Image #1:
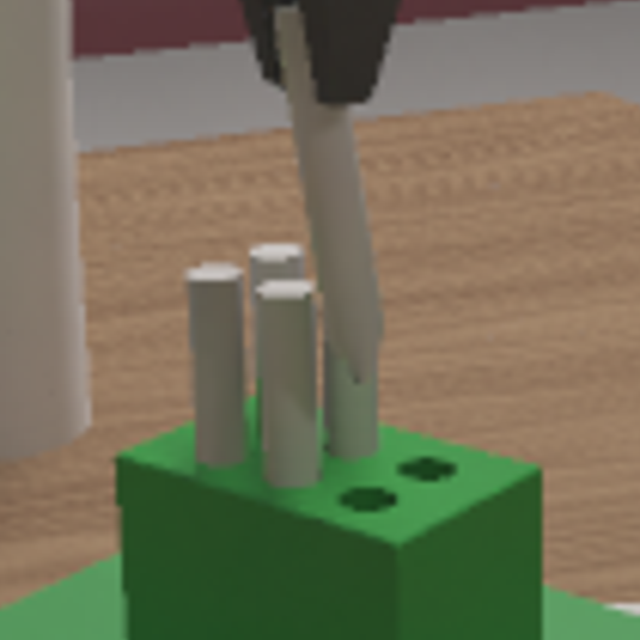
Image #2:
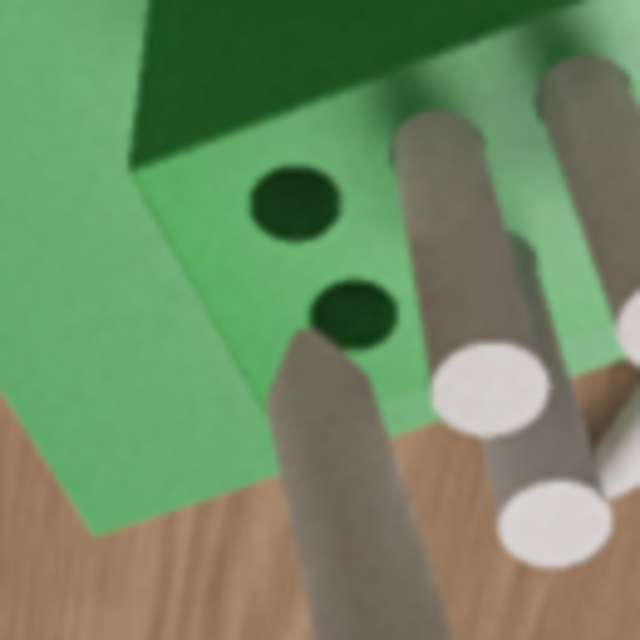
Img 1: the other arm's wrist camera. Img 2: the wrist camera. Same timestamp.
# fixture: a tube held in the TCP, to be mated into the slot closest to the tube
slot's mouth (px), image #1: [367, 499]
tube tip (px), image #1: [363, 383]
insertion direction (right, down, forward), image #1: [0.07, 0.94, 0.32]
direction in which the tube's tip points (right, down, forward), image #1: [0.19, 0.95, 0.23]
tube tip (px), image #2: [303, 337]
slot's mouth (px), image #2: [295, 204]
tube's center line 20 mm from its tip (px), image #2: [347, 504]
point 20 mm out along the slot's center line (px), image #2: [303, 342]
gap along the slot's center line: 19.6 mm
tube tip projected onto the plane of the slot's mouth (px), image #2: [295, 202]
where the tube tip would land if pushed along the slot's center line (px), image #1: [366, 499]

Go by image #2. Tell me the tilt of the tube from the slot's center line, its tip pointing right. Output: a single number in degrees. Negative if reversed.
-7

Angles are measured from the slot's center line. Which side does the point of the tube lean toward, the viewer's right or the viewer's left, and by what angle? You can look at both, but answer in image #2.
The viewer's left, 7°

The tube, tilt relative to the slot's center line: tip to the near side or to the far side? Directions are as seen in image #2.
far side

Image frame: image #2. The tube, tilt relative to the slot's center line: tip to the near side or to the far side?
far side

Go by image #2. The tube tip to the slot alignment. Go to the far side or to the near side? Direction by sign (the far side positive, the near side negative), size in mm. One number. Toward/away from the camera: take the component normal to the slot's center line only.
0.2

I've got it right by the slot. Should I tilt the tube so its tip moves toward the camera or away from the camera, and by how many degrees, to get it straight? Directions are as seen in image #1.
Tip away from the camera, 4°

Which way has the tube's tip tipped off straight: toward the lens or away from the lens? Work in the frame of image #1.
Toward the lens, by 4°.

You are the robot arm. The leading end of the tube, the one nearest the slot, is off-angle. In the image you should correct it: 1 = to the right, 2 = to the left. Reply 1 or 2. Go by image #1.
2

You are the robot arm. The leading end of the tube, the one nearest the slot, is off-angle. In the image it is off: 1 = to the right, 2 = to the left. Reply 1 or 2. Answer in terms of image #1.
1
